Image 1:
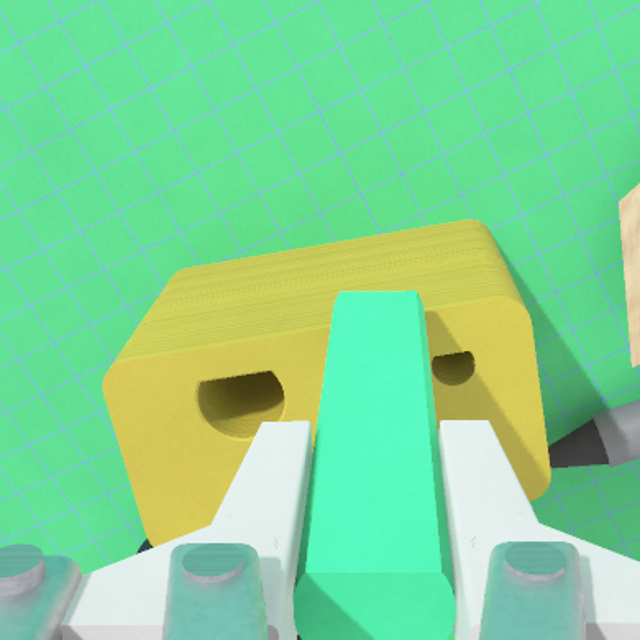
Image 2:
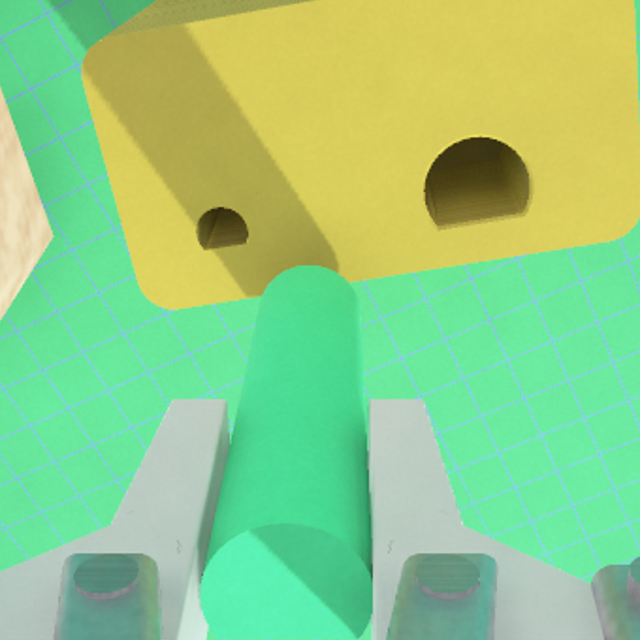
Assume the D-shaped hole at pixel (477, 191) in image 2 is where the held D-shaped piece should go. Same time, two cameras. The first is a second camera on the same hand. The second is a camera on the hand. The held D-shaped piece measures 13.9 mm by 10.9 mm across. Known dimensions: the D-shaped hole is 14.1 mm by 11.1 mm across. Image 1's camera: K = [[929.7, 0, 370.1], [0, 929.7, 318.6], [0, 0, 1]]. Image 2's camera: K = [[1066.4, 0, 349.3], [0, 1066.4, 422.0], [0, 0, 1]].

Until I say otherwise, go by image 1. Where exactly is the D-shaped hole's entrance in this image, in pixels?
(240, 400)

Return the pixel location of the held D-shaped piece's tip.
(378, 315)

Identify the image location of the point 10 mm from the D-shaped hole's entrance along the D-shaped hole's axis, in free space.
(232, 428)

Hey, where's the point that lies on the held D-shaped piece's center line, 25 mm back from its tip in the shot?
(377, 389)

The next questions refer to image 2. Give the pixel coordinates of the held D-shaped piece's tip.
(309, 314)

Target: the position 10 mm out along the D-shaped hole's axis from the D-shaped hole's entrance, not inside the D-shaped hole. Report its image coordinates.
(485, 213)

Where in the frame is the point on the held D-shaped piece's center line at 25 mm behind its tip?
(303, 388)

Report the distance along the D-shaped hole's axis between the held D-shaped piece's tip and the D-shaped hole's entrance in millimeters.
4.3 mm

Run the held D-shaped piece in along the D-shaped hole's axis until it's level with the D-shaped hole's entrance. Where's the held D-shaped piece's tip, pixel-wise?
(310, 302)

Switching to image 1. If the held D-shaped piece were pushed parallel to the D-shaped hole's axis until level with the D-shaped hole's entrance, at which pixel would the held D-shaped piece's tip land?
(378, 306)

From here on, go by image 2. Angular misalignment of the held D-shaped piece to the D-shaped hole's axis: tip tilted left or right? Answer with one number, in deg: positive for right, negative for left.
-1.0

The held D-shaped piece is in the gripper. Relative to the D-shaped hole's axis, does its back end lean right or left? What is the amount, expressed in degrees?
1.0 deg right

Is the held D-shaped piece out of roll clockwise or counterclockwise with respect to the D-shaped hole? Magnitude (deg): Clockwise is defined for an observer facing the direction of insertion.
9.6 deg clockwise

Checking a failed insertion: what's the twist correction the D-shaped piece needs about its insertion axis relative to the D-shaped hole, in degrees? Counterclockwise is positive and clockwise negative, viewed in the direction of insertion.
9.6°

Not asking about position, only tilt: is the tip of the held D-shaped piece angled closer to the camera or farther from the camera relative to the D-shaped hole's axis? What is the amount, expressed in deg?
2.2 deg farther

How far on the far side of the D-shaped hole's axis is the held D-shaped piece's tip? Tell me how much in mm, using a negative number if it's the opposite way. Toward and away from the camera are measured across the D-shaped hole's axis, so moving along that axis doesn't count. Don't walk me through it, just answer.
+13.3

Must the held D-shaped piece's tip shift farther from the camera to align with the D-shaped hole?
no

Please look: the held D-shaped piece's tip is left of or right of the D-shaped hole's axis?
left

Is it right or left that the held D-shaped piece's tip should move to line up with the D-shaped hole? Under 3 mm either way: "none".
right

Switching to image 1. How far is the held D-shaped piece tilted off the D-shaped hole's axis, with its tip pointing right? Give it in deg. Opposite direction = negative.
+0.2
